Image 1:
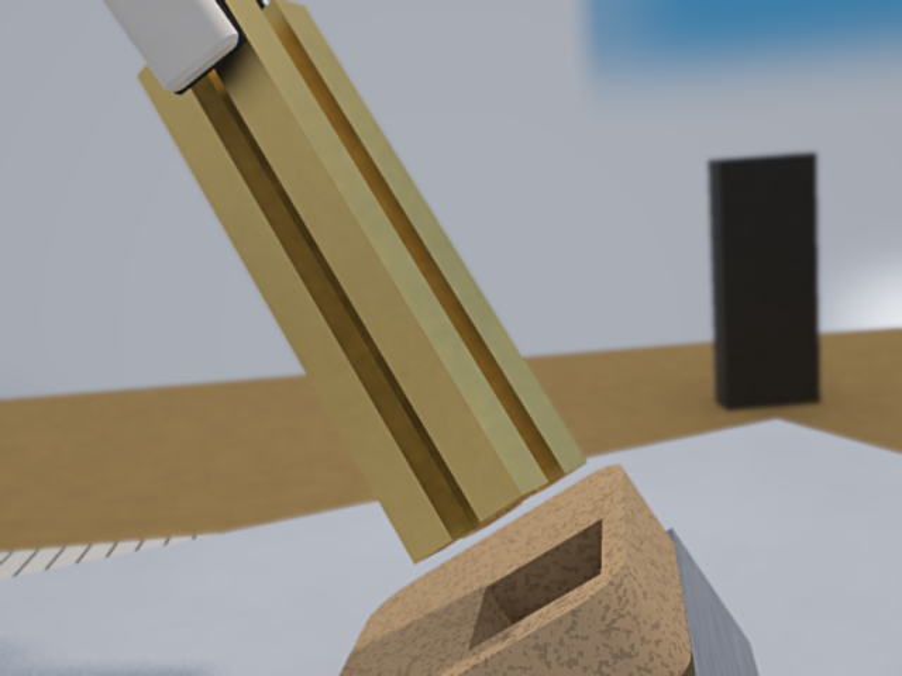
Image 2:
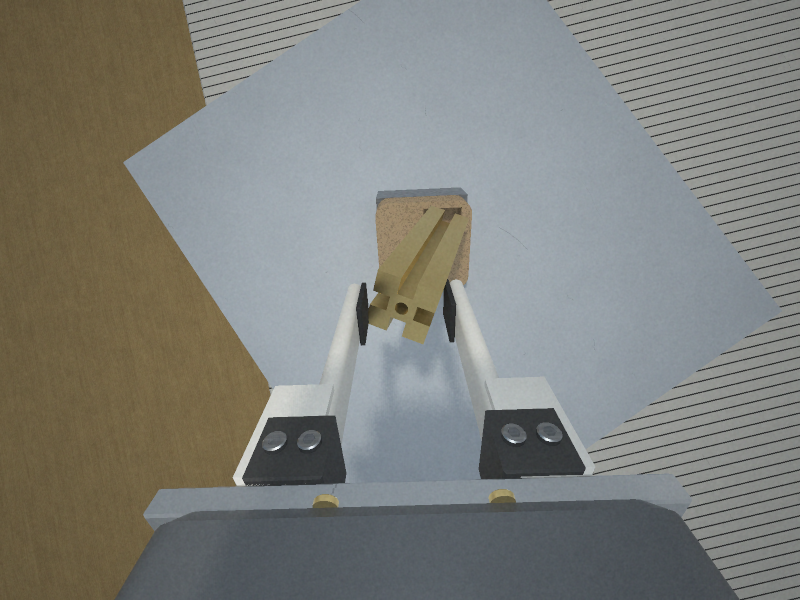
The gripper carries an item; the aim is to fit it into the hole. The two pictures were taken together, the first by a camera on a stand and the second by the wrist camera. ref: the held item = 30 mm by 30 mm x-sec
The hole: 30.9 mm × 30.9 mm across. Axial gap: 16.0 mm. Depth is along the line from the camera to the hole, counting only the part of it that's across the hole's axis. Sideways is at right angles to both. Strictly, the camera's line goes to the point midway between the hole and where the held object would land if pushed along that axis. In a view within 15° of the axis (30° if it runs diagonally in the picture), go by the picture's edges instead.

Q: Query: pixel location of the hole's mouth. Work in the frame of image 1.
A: (538, 581)
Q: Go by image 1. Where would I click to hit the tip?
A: (503, 512)
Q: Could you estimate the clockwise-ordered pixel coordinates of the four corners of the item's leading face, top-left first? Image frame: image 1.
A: (414, 564), (522, 495), (588, 462), (487, 526)
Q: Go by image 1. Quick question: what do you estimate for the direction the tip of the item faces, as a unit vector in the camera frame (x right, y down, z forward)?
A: [0.51, 0.84, -0.21]
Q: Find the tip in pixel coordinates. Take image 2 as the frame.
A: (444, 230)
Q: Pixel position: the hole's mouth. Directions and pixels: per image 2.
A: (442, 227)
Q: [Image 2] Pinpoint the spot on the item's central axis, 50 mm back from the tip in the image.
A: (431, 252)
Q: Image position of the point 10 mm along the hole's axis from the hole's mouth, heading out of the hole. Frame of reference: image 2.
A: (443, 230)
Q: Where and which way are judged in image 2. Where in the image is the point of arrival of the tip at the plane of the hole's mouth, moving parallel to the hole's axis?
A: (441, 224)
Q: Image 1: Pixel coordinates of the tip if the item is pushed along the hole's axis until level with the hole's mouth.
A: (546, 575)
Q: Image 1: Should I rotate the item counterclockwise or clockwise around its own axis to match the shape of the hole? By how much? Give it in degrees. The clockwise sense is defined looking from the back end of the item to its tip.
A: counterclockwise, 17 degrees
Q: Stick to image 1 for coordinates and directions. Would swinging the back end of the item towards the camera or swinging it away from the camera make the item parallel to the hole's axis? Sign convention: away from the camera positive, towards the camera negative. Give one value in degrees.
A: -15
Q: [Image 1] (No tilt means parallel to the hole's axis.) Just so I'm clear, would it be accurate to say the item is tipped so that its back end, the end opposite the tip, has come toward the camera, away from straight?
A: No
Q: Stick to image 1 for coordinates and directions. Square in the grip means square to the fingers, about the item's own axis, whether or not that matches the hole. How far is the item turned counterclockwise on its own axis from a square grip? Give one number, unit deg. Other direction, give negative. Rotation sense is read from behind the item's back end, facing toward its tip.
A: -17
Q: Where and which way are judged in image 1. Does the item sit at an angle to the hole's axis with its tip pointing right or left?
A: left
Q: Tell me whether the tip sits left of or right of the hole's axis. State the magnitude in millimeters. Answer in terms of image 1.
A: right, 2 mm
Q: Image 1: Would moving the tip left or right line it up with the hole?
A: left
